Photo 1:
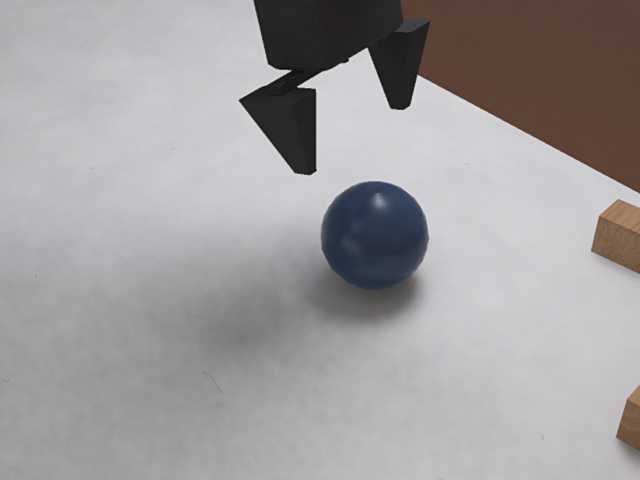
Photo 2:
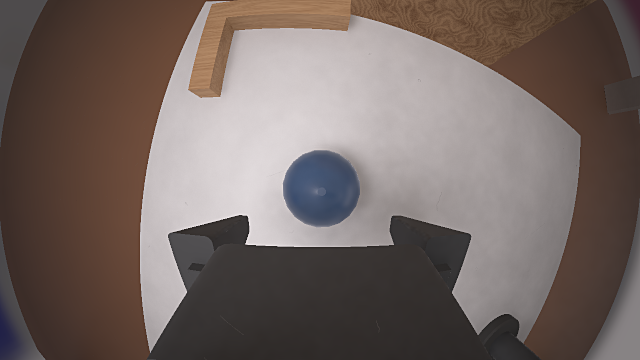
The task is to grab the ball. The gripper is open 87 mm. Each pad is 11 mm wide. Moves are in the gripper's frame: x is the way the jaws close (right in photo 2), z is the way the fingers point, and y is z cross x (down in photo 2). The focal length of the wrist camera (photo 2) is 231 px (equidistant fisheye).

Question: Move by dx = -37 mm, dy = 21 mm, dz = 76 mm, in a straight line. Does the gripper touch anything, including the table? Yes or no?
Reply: Yes

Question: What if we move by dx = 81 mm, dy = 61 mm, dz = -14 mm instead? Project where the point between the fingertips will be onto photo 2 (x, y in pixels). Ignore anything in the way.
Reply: (429, 301)

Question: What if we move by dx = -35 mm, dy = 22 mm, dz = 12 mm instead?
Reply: (269, 244)

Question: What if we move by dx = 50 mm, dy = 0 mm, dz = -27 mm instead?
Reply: (415, 246)

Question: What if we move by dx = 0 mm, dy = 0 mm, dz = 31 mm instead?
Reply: (319, 204)

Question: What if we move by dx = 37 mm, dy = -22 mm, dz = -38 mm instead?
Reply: (406, 219)

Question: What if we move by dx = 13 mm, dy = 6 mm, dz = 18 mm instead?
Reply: (339, 219)

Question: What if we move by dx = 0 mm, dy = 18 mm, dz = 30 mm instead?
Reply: (319, 227)

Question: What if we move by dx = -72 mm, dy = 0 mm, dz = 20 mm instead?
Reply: (220, 208)
